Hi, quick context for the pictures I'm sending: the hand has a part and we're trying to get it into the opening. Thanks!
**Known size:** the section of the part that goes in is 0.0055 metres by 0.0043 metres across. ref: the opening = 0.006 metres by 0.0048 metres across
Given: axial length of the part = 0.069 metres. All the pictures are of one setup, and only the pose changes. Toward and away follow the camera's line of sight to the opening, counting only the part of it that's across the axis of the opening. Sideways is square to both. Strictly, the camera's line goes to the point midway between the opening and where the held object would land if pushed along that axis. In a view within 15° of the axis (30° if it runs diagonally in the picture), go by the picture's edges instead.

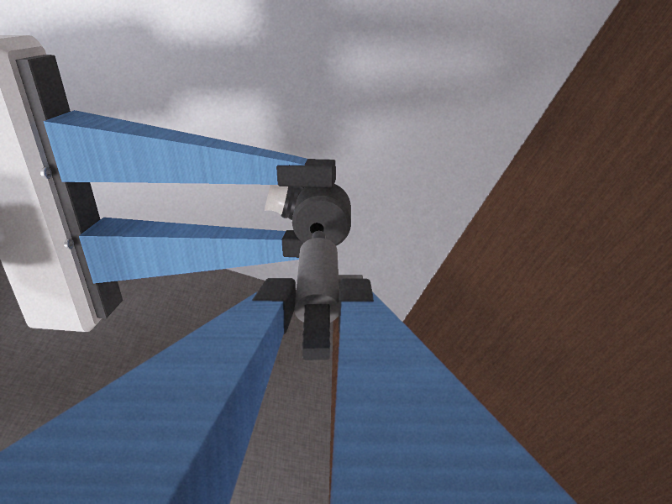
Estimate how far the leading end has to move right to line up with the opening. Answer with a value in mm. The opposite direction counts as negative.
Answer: -1.2
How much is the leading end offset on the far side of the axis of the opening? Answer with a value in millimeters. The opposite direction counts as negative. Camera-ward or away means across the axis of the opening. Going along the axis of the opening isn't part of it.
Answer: -0.2
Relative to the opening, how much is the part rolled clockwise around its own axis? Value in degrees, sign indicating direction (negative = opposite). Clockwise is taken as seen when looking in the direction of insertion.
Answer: 0
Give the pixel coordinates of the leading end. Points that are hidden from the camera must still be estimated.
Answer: (319, 236)
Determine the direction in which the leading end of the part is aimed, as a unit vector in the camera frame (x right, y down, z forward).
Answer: [-0.02, -0.49, 0.87]

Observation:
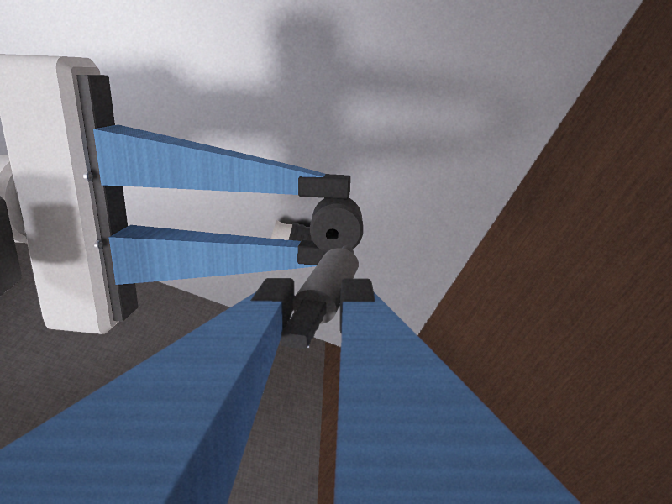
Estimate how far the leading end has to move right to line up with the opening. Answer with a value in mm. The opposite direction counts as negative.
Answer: -6.5
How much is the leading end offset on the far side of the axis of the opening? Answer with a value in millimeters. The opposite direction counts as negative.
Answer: -1.6
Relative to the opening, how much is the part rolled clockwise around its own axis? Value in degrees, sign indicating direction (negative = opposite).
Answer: -2
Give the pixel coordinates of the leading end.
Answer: (347, 251)
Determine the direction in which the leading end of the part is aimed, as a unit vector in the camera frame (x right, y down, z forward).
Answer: [0.23, -0.35, 0.91]

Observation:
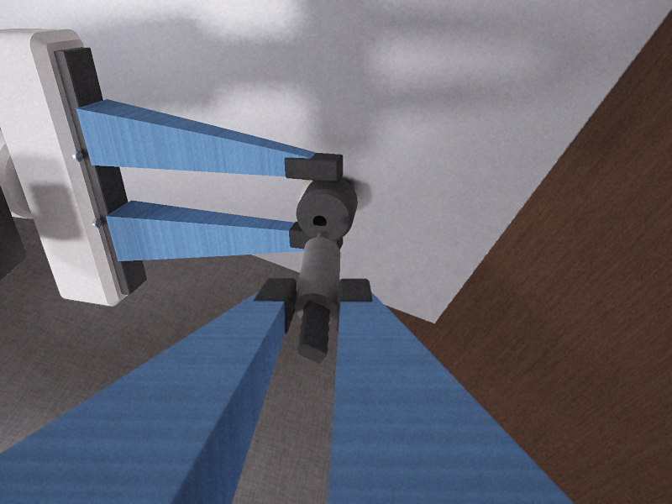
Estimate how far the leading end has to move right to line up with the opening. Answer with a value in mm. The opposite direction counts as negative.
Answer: -4.0
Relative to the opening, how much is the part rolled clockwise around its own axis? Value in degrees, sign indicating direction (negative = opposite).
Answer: +31
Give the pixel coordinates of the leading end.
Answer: (324, 236)
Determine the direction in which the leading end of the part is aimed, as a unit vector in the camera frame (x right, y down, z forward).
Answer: [0.02, -0.48, 0.87]

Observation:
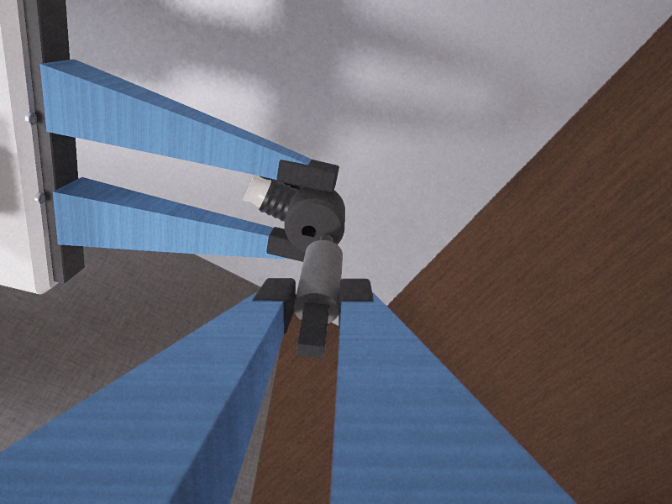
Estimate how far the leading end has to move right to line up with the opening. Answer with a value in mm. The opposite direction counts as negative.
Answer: -7.4
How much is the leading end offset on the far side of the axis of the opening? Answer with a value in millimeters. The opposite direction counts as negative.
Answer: +1.5
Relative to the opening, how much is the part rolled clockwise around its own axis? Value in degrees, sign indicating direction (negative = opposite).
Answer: -5
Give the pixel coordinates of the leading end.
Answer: (326, 240)
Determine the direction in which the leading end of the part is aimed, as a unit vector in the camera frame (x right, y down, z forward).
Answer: [0.04, -0.45, 0.89]

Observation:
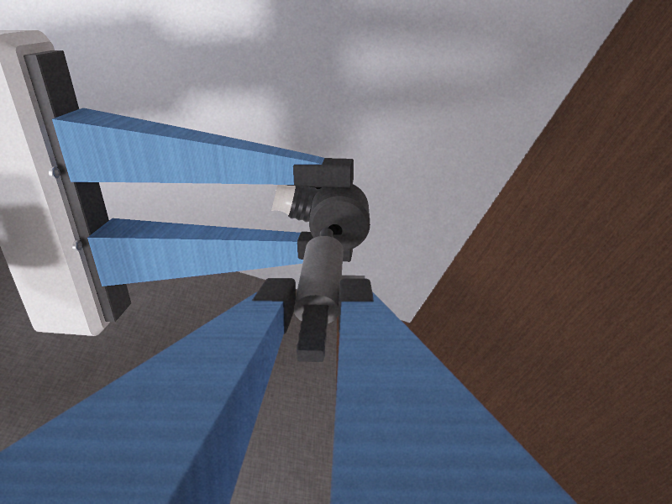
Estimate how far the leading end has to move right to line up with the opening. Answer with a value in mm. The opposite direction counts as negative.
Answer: +3.2
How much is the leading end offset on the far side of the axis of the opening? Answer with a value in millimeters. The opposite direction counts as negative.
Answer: +1.3
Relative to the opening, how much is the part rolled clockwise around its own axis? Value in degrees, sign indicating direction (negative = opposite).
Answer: 0
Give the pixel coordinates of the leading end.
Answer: (326, 233)
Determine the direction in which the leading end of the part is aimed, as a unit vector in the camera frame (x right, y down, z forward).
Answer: [0.05, -0.51, 0.86]

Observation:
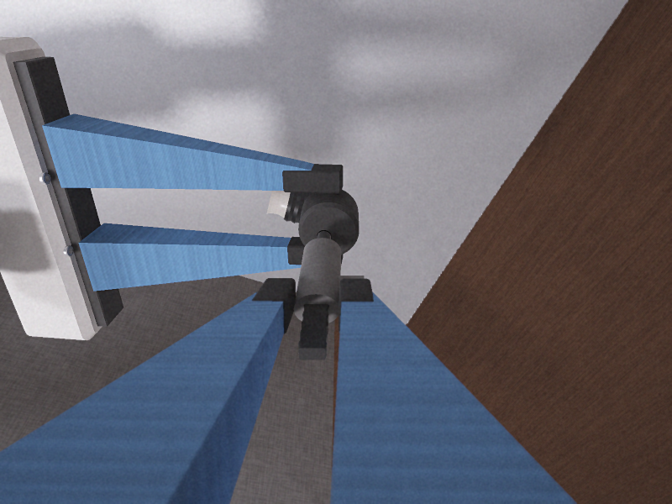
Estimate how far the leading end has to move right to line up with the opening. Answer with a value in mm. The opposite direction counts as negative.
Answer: 0.0
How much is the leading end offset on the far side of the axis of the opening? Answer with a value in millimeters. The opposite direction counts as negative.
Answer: 0.0
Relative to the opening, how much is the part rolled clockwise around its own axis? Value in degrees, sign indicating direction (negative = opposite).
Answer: 0
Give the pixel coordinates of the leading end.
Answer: (324, 236)
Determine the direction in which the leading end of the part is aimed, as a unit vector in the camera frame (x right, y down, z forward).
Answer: [0.02, -0.48, 0.87]

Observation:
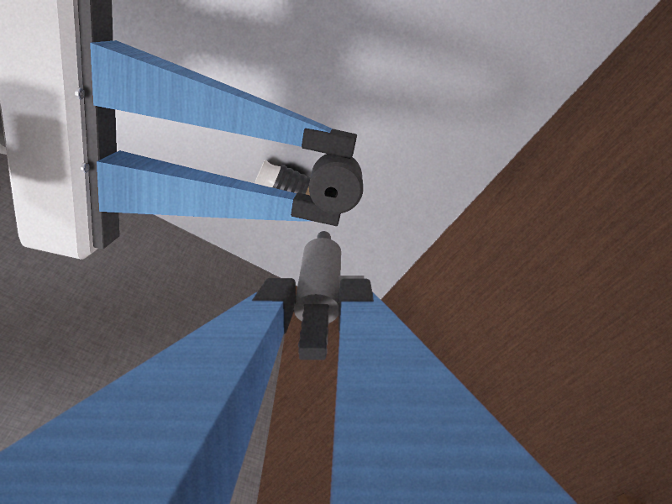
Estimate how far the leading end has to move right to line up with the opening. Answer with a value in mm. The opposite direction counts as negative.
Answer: +1.3
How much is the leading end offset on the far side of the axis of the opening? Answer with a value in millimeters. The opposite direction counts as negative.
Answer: +7.7
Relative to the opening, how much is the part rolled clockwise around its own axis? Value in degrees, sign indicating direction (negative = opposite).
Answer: -11
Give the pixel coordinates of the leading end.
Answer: (324, 236)
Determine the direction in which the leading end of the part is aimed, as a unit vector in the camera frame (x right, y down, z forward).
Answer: [0.02, -0.48, 0.87]

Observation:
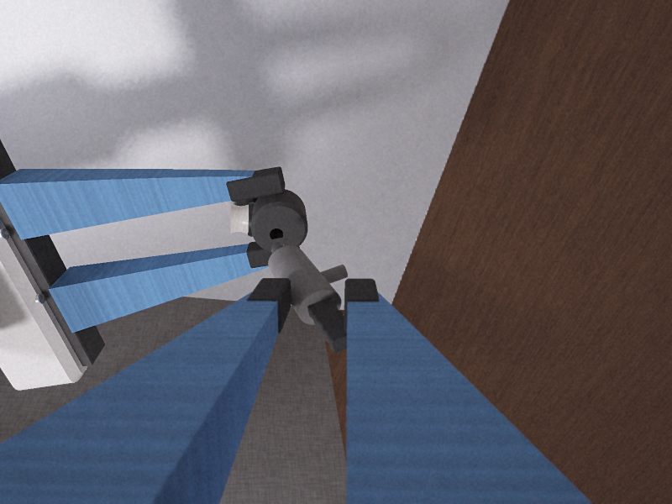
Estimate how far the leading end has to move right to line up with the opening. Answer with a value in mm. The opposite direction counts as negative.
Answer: -0.4
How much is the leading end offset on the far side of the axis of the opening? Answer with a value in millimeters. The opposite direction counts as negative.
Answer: -1.8
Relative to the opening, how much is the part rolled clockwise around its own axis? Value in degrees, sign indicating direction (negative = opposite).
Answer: 0
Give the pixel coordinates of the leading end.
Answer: (277, 248)
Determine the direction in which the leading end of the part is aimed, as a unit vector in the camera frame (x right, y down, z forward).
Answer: [-0.37, -0.38, 0.85]
